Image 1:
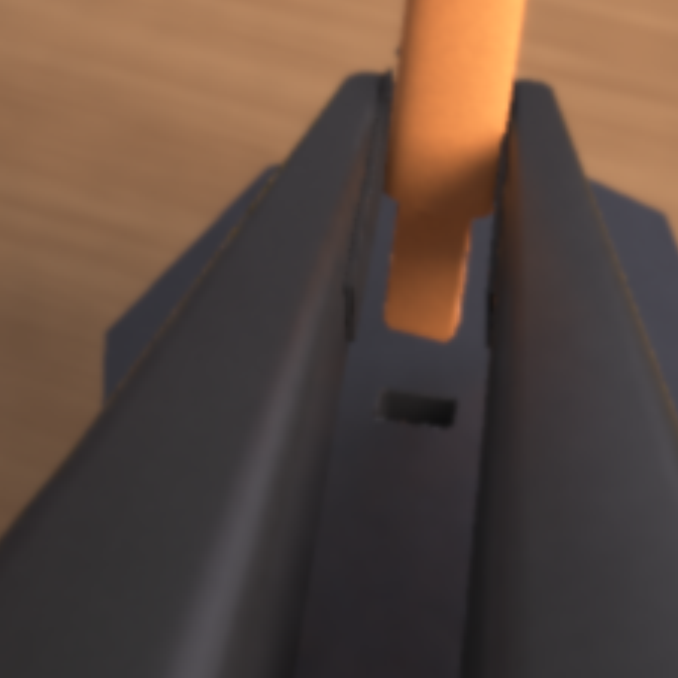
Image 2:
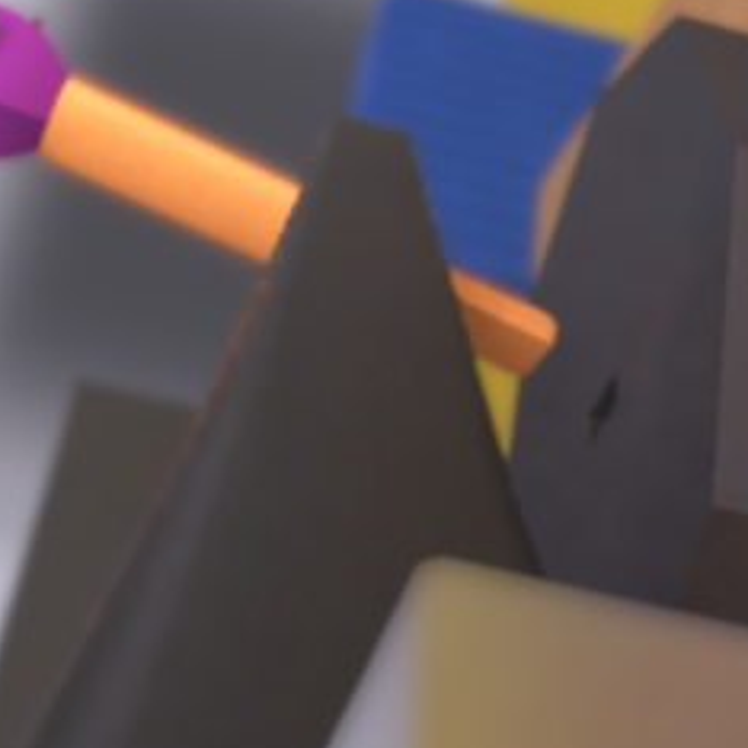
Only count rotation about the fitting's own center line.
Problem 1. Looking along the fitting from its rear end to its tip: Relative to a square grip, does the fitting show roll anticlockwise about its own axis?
No
